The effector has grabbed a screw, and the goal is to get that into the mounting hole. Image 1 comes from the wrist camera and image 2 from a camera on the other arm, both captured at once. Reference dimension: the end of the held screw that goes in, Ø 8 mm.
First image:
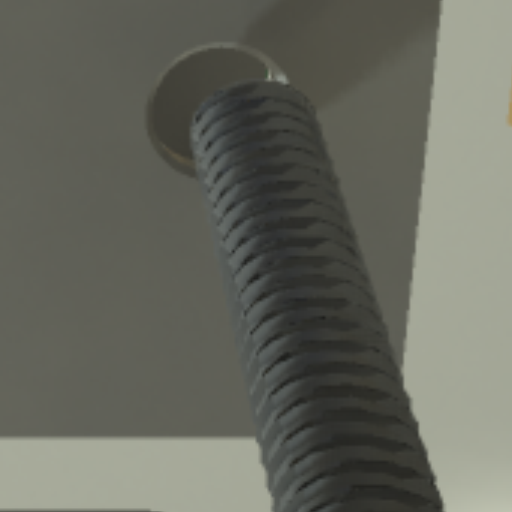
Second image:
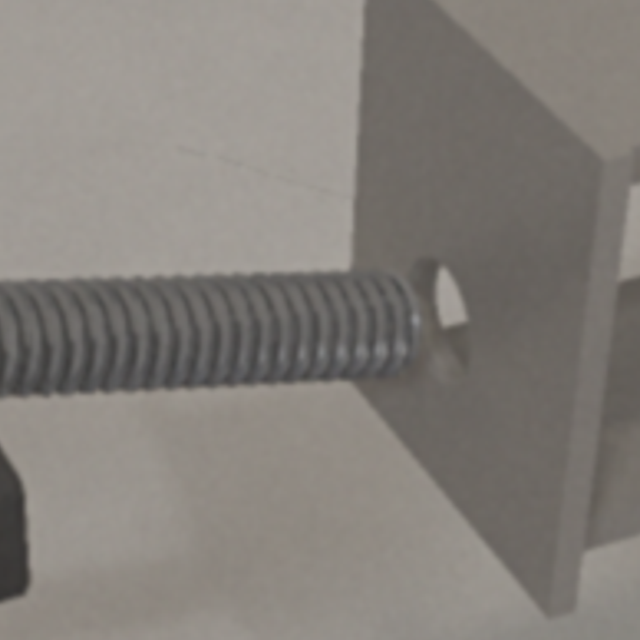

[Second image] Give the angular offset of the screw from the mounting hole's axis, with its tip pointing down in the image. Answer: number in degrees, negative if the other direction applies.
9

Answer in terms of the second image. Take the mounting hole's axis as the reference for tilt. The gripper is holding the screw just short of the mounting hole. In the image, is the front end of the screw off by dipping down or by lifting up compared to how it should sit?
down

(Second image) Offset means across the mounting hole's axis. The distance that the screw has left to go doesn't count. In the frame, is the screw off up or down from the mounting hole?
up

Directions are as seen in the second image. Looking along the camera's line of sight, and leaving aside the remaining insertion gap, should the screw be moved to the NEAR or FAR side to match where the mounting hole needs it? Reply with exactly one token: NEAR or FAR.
NEAR

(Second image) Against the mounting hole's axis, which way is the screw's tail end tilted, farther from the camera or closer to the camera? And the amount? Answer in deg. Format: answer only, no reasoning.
Closer, 14°

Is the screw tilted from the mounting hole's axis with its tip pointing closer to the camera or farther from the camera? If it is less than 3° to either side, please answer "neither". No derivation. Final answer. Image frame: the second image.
Farther
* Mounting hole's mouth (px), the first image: (219, 112)
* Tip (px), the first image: (251, 126)
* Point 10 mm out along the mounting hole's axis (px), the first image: (262, 168)
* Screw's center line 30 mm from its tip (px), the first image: (351, 486)
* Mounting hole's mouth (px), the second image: (437, 321)
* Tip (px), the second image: (392, 323)
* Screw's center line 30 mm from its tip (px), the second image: (28, 338)
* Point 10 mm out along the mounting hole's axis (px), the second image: (313, 353)
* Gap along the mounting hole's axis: 3 mm
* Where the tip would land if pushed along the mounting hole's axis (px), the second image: (429, 314)
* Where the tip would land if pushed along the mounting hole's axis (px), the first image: (238, 109)

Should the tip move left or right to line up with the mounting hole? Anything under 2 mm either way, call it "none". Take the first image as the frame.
none

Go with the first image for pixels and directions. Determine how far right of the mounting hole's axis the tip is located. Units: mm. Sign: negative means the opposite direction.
1

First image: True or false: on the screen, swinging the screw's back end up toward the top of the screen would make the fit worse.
False

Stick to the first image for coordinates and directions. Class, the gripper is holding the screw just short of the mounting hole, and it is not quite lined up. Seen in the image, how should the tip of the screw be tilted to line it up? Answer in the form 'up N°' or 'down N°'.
down 16°
